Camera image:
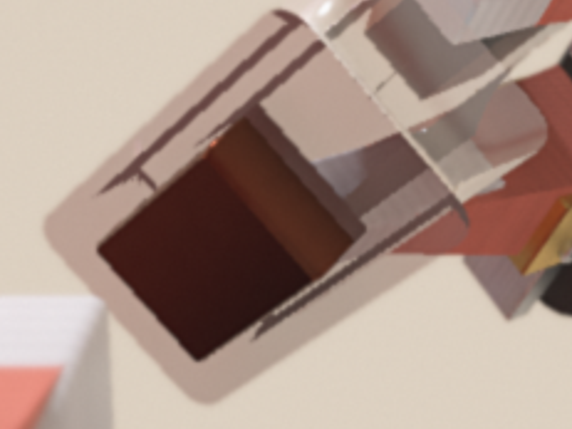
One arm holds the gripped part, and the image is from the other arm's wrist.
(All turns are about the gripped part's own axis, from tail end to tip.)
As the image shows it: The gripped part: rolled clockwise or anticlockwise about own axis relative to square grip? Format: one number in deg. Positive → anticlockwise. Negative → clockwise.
-18
